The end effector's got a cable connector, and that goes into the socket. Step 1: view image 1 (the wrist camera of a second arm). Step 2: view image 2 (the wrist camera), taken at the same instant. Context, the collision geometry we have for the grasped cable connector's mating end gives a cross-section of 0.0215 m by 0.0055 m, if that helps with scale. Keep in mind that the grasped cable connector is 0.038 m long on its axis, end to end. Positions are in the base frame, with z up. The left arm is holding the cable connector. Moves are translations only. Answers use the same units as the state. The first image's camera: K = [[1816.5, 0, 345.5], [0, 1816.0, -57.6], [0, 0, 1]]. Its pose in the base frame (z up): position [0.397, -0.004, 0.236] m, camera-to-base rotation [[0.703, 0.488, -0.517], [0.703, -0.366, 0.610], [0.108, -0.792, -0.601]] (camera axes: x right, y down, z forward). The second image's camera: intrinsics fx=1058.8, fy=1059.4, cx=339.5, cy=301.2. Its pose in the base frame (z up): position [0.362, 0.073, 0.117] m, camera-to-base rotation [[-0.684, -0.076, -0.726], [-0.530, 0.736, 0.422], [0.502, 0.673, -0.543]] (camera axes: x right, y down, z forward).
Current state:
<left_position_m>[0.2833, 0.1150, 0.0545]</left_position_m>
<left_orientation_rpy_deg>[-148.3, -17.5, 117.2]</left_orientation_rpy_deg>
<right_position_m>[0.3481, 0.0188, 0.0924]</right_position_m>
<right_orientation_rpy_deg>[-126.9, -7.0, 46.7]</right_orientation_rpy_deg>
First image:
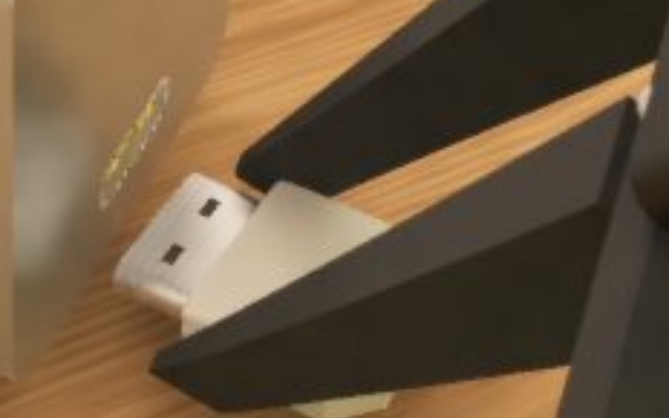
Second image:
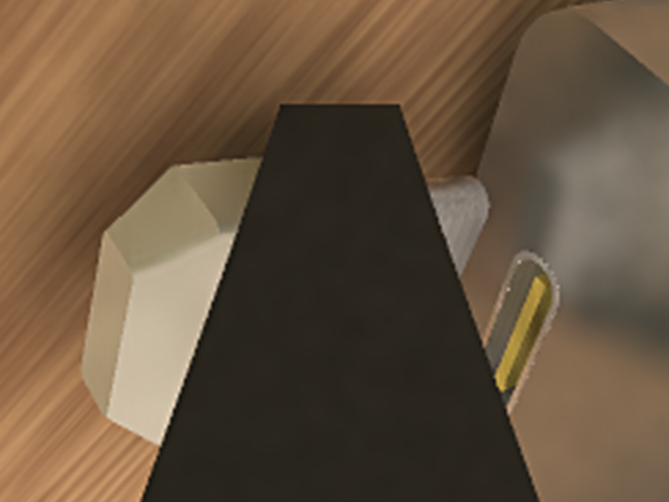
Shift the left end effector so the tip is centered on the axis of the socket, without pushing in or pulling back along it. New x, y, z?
[0.2801, 0.1213, 0.0617]
